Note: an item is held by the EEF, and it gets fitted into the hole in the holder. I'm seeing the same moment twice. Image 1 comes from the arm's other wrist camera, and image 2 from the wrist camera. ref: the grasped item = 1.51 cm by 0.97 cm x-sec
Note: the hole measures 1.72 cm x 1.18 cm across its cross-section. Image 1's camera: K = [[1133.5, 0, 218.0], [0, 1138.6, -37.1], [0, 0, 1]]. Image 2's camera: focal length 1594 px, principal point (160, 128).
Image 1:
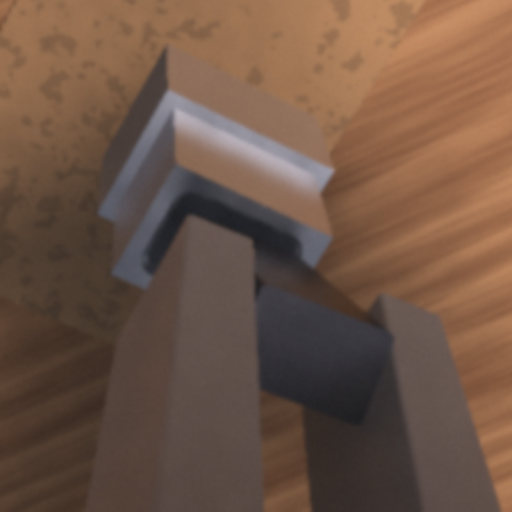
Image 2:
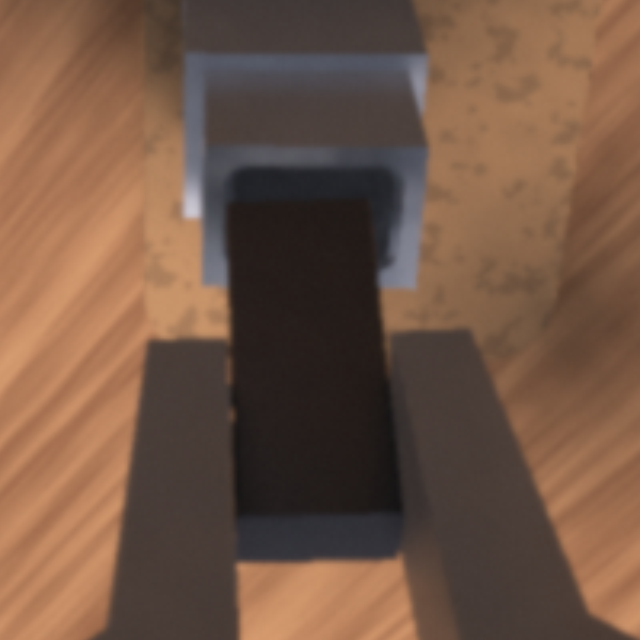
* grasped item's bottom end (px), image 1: (234, 270)
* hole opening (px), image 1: (222, 255)
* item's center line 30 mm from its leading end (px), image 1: (297, 339)
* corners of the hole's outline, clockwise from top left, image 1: (185, 192), (301, 246), (257, 316), (142, 264)
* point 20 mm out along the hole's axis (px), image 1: (232, 350)
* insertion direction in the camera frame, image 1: [-0.05, -0.29, 0.95]
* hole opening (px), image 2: (312, 219)
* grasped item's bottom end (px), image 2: (297, 227)
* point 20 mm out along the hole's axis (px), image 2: (327, 333)
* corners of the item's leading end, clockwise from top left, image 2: (224, 202), (371, 197), (367, 251), (226, 256)
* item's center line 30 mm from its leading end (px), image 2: (314, 487)
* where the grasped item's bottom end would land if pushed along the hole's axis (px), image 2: (296, 217)
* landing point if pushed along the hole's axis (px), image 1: (233, 262)
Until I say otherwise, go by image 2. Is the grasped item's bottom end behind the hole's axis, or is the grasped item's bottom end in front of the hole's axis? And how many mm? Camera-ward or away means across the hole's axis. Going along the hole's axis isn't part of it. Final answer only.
in front, 0.4 mm
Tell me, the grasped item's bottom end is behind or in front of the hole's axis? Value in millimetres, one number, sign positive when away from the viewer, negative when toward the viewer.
-0.4
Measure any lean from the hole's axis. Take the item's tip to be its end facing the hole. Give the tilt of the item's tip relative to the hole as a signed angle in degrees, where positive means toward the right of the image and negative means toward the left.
+2°
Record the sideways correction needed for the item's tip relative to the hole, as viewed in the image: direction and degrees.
Left, 2°
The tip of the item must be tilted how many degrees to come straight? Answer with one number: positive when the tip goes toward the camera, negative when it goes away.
-20°
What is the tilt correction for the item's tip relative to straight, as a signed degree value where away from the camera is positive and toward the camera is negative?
+20°
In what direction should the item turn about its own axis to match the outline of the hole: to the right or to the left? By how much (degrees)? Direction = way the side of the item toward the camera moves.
right, 3 deg
